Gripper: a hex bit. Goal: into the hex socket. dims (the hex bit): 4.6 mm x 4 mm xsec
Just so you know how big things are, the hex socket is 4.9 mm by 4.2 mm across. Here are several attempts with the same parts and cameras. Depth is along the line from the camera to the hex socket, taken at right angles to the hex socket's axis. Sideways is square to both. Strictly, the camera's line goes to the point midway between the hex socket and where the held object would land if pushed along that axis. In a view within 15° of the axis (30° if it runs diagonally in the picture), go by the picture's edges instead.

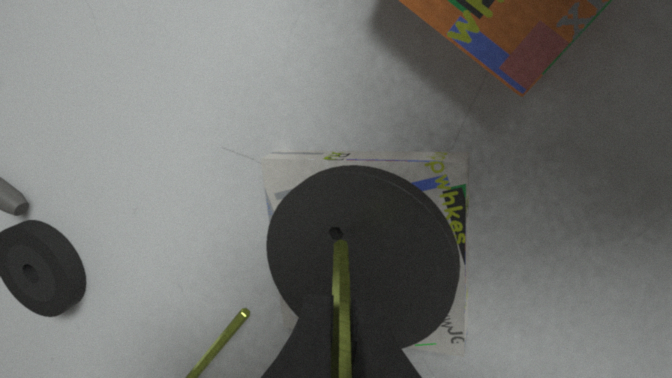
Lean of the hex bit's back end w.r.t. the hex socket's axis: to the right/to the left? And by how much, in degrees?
Right, 14°

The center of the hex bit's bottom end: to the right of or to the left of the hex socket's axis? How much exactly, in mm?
Right, 3.6 mm

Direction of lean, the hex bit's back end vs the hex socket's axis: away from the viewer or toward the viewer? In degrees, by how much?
Toward, 15°

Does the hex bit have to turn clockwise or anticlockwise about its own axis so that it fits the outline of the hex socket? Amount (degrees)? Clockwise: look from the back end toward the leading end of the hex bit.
Anticlockwise, 23°

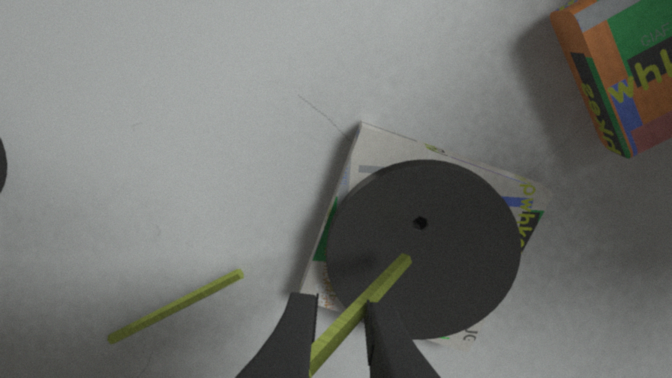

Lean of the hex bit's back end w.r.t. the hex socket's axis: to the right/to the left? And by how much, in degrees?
Left, 20°

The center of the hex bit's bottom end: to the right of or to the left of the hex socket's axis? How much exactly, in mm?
Left, 7.6 mm

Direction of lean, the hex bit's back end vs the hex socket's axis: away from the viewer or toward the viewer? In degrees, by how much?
Toward, 15°

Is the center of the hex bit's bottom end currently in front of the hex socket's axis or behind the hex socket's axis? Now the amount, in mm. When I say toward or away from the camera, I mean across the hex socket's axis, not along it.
Behind, 4.0 mm

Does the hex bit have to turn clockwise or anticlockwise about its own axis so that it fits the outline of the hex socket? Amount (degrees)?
Clockwise, 12°
